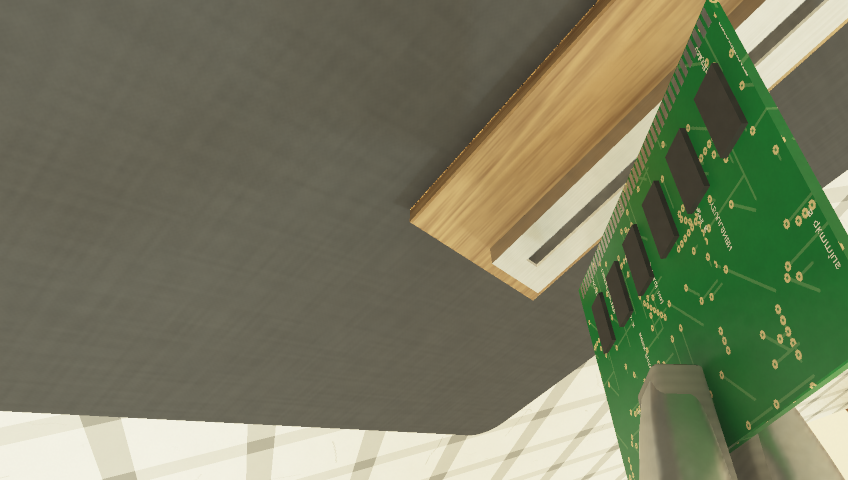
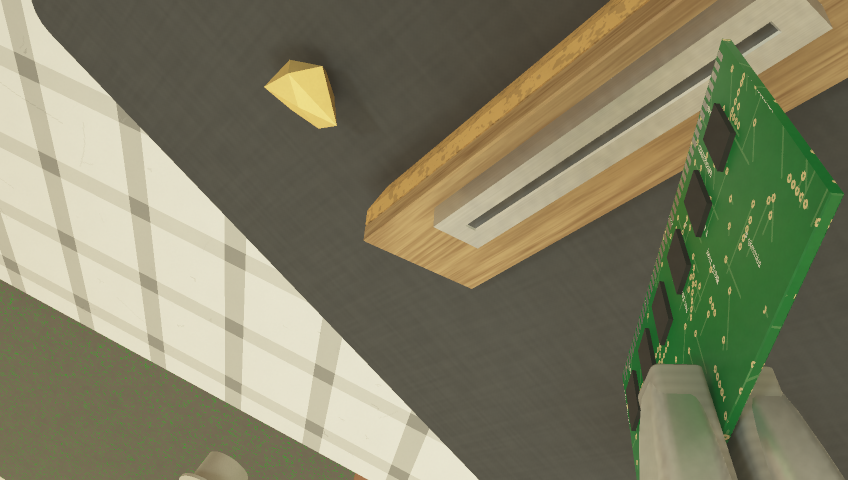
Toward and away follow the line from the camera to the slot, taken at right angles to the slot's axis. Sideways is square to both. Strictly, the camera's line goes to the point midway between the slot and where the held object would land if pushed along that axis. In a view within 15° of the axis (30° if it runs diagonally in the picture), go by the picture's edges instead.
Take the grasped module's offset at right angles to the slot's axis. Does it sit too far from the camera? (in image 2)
Yes.
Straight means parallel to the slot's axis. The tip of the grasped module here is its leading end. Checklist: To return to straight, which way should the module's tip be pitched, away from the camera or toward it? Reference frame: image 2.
The tip should be pitched 21° toward the camera.
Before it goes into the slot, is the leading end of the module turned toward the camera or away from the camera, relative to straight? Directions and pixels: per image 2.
away
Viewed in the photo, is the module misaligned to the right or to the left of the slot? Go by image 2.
Right
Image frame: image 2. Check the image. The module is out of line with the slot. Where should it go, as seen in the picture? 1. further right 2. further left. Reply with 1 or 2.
2
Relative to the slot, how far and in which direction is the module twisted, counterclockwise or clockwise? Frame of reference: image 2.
It's twisted 37° counterclockwise.
